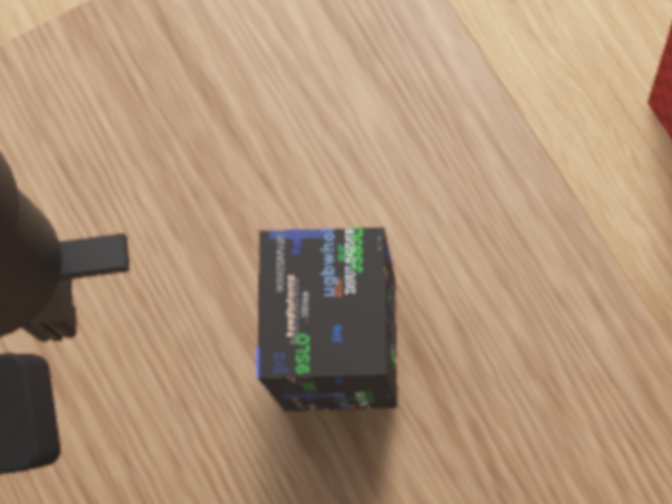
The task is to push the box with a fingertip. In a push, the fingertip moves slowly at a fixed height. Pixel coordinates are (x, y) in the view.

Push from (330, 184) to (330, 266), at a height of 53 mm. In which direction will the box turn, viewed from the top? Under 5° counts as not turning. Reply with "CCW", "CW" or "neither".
neither

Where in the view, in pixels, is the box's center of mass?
(331, 323)

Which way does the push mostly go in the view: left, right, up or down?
down
